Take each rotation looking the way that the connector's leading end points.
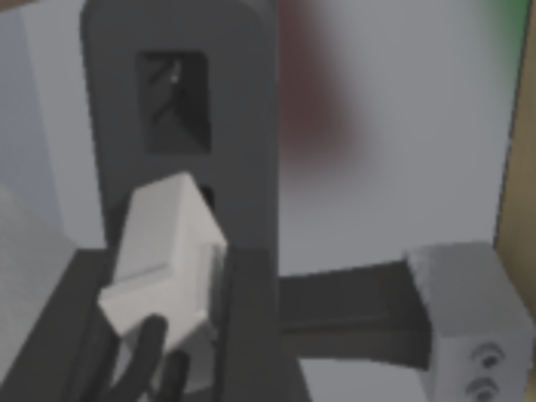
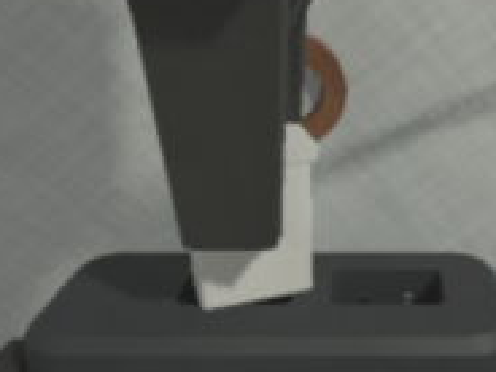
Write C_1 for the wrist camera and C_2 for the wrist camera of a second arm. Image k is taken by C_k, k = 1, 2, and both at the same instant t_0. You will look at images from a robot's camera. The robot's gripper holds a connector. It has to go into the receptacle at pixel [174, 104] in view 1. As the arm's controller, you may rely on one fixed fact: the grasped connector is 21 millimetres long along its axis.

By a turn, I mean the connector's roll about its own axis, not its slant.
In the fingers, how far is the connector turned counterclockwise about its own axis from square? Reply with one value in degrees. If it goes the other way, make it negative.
22
